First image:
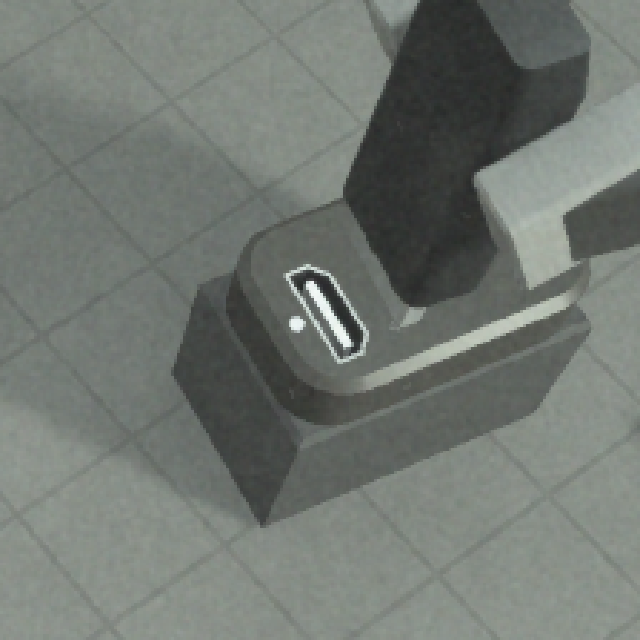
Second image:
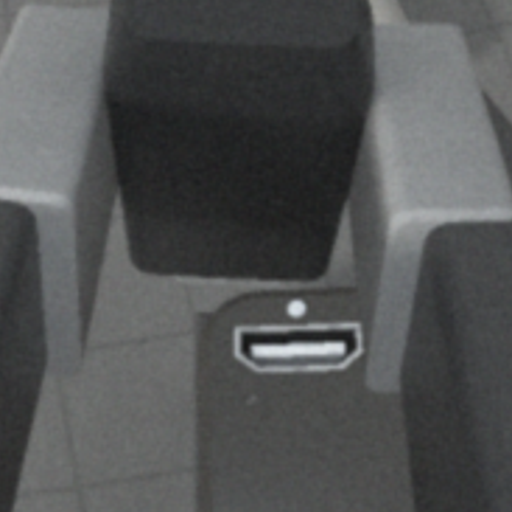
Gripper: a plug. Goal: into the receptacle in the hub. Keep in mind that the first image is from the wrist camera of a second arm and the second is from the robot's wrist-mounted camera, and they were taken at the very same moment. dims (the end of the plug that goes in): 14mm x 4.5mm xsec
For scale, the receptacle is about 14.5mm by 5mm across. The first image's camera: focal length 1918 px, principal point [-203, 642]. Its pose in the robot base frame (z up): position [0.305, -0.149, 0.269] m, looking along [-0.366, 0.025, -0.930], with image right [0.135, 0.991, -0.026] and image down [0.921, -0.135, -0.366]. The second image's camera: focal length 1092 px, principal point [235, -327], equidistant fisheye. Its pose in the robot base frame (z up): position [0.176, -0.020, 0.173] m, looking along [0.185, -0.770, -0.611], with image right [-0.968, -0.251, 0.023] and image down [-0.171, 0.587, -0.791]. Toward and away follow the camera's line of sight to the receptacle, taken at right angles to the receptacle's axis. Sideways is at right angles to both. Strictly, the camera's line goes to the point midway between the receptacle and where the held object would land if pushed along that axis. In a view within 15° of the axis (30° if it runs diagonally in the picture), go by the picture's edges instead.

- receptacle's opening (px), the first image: [330, 311]
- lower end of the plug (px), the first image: [389, 277]
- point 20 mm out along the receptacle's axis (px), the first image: [366, 228]
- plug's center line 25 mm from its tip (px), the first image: [448, 156]
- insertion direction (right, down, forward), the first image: [0.03, 0.37, 0.93]
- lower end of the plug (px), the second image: [228, 265]
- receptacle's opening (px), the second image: [298, 348]
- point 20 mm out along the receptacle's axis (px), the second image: [312, 295]
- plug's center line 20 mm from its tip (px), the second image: [233, 187]
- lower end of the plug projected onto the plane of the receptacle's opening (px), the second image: [225, 330]
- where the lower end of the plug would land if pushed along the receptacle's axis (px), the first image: [345, 369]
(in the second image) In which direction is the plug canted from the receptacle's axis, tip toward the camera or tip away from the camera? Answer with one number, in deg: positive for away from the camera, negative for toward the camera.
0
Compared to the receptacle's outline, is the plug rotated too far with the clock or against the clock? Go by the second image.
with
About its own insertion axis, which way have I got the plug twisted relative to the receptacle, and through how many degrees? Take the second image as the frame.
Clockwise, through 4 degrees.
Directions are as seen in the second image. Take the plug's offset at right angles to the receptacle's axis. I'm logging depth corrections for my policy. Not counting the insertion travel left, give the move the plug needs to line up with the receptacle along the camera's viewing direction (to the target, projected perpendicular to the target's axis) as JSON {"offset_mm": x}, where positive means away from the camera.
{"offset_mm": -1.0}
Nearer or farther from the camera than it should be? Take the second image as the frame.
farther
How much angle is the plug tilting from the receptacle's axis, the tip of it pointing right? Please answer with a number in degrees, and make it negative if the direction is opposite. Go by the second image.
0
